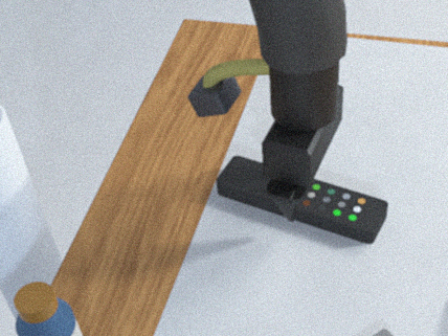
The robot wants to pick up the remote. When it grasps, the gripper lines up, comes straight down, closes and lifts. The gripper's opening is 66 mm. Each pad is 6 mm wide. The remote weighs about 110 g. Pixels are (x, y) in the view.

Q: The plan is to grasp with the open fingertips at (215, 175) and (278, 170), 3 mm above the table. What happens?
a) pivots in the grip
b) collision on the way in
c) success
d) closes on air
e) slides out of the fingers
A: e
